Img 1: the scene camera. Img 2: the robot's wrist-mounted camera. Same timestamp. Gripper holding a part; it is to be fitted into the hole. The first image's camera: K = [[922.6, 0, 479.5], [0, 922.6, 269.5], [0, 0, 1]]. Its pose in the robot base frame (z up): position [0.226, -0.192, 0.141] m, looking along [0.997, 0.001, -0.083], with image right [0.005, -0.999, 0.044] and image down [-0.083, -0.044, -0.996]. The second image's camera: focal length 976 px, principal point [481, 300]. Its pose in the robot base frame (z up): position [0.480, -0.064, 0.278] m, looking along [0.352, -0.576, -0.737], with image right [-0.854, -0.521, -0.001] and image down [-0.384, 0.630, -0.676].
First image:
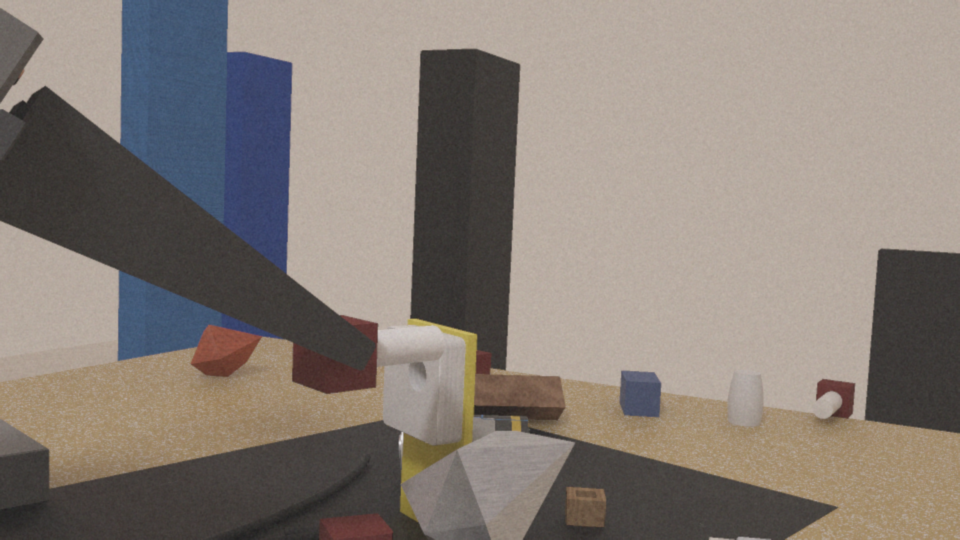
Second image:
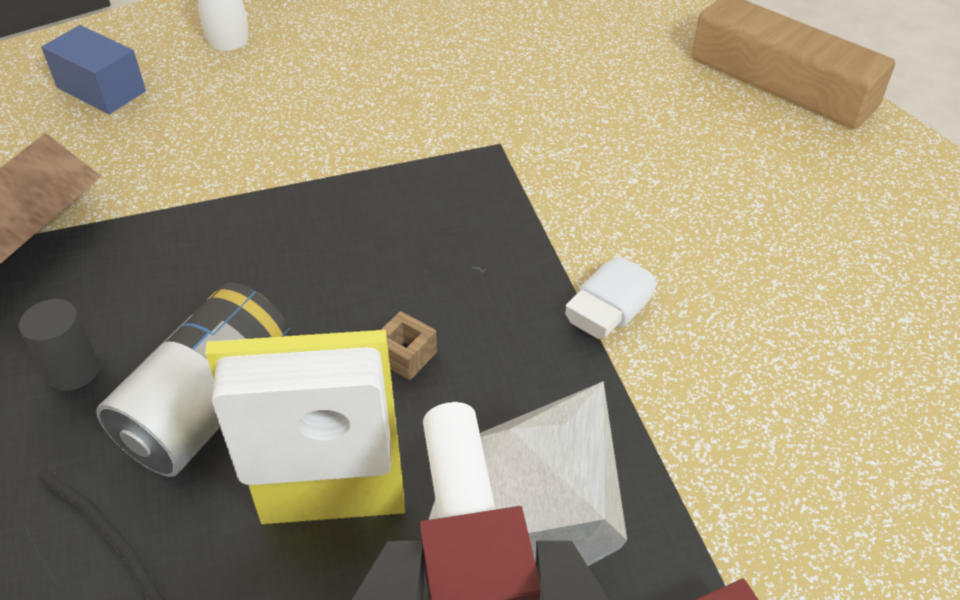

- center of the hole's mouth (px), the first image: [417, 374]
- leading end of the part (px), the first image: [433, 342]
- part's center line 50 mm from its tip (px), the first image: [313, 354]
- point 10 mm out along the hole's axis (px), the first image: [395, 376]
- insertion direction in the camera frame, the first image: [0.81, -0.01, 0.59]
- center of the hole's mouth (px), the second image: [324, 425]
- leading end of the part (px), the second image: [449, 418]
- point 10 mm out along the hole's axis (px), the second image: [323, 457]
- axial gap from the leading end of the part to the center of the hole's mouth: 14.1 mm
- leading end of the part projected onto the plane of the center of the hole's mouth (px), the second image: [445, 372]
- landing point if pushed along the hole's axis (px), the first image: [465, 340]
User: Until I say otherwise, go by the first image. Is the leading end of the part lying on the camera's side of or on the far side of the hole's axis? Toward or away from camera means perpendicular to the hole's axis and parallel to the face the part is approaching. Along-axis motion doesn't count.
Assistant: camera's side
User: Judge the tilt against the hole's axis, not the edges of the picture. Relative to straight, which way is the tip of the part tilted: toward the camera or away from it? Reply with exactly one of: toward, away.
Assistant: away
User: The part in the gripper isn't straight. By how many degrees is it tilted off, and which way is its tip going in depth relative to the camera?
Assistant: 5°, tip away from the camera
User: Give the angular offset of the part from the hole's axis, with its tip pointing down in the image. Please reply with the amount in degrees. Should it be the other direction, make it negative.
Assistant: -1
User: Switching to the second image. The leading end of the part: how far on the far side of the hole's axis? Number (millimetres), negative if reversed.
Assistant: -20.7
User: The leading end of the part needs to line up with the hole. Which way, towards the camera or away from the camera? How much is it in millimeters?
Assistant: away, 20.7 mm
